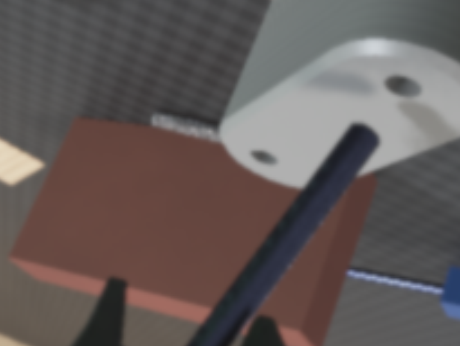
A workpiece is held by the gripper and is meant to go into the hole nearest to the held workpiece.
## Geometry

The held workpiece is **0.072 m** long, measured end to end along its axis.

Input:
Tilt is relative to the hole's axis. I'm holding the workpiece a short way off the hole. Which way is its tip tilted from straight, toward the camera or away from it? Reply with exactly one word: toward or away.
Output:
toward

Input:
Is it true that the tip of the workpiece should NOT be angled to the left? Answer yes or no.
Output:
no

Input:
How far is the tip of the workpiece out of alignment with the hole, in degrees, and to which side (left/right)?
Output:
17 degrees, right

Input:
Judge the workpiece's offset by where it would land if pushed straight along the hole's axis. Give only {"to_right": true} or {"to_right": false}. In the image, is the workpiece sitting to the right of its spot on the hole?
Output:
{"to_right": false}

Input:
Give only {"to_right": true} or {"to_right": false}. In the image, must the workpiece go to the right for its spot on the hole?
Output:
{"to_right": true}

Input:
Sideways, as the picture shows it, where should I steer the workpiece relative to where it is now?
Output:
Further right

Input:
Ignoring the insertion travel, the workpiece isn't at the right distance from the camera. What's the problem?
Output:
It's too far from the camera.

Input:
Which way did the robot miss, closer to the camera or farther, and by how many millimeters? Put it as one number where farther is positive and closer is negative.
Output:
+2 mm

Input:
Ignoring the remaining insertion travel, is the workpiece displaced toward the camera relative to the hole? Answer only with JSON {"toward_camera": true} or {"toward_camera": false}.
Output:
{"toward_camera": false}
